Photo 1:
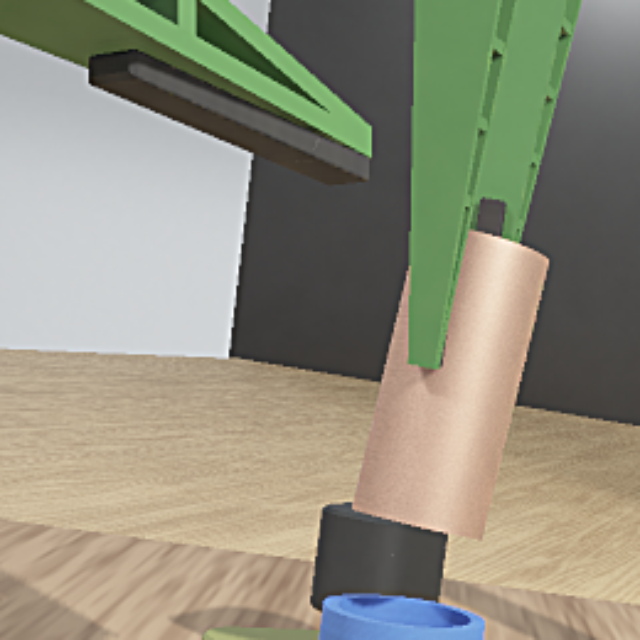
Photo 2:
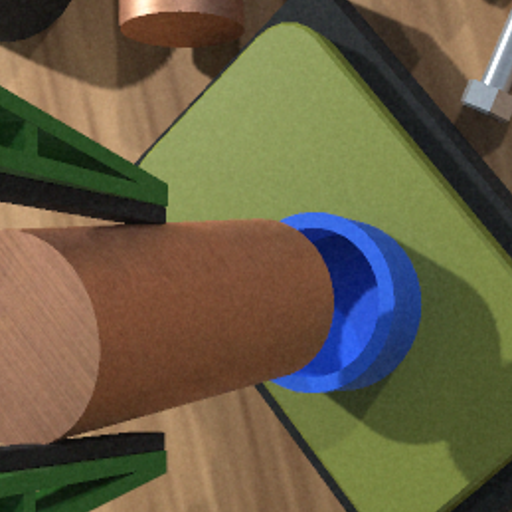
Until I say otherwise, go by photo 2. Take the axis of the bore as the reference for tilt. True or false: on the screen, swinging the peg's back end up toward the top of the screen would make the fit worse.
False
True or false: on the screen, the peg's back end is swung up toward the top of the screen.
False
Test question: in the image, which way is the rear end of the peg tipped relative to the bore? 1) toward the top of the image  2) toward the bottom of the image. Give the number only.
2
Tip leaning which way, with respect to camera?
Toward the camera.
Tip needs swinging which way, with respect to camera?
Away from the camera.
